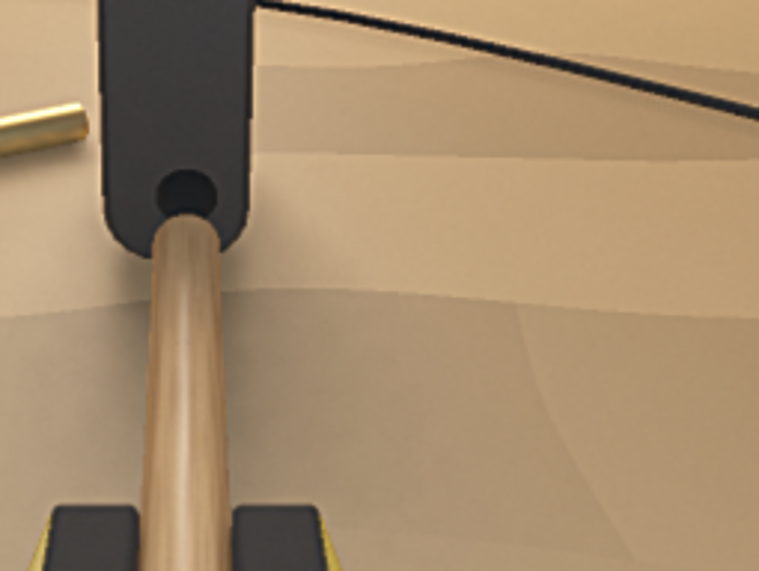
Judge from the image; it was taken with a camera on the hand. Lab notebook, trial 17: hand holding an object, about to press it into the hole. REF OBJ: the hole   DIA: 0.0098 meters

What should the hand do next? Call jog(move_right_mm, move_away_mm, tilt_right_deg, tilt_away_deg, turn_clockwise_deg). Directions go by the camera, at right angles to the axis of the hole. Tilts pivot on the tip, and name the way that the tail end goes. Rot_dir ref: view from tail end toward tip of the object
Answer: jog(0.0, -0.1, 0, 0, 0)

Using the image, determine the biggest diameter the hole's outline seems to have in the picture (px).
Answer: 62 px

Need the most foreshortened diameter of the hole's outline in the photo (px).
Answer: 55 px

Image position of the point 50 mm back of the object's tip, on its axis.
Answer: (185, 454)

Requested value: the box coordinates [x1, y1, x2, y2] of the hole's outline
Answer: [155, 169, 217, 224]

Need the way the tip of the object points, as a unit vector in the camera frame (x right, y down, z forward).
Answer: [-0.01, -0.46, 0.89]

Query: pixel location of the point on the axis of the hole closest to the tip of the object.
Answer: (186, 243)

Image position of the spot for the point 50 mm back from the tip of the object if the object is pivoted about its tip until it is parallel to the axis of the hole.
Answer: (185, 454)

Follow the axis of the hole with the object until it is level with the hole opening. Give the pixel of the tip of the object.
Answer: (186, 197)
